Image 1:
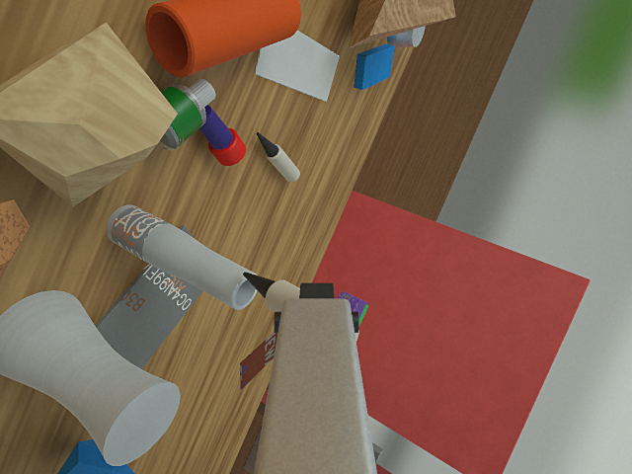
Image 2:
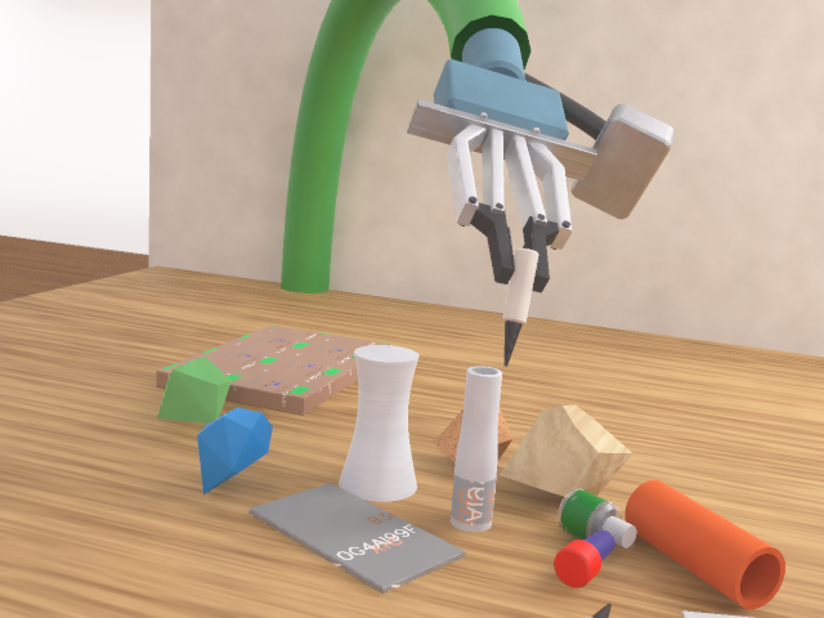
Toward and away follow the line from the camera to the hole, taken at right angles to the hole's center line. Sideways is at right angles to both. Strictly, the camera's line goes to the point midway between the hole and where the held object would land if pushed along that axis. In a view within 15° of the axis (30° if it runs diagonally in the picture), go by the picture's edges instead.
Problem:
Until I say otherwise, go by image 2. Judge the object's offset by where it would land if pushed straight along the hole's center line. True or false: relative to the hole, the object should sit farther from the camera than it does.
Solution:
False

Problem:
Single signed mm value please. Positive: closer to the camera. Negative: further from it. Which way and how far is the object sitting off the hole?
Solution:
-7

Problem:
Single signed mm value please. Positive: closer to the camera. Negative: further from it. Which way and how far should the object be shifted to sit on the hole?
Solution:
7

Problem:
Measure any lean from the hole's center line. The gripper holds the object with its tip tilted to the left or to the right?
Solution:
The tip is tilted to the left.

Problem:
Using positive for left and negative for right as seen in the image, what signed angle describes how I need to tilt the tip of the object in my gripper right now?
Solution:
-5°

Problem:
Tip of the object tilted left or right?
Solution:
Left

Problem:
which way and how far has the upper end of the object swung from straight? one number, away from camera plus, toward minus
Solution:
+19°

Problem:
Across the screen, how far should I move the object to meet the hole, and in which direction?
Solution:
10 mm to the left

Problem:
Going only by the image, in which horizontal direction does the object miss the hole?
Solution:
Rightward

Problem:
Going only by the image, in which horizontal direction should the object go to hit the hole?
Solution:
Leftward
